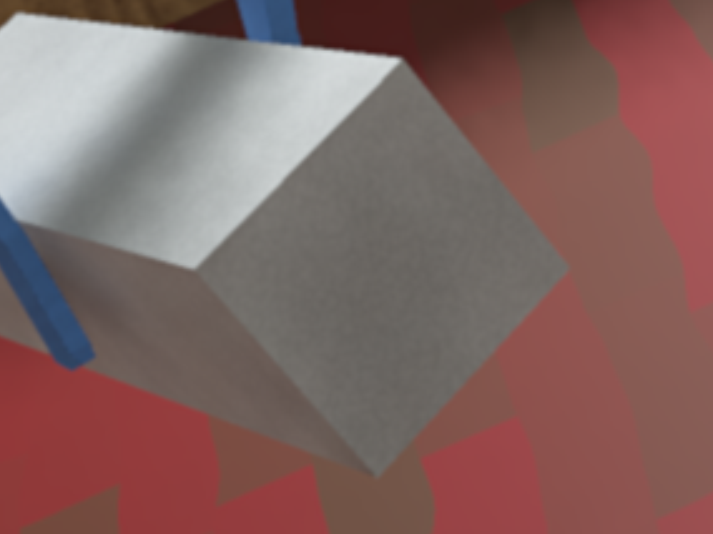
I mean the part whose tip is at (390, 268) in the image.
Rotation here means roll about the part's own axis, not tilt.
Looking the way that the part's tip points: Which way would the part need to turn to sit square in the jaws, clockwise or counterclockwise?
counterclockwise
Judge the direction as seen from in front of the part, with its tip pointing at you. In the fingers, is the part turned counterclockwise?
yes
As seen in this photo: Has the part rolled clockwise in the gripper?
no
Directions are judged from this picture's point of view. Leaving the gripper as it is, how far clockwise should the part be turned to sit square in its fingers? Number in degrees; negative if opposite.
16
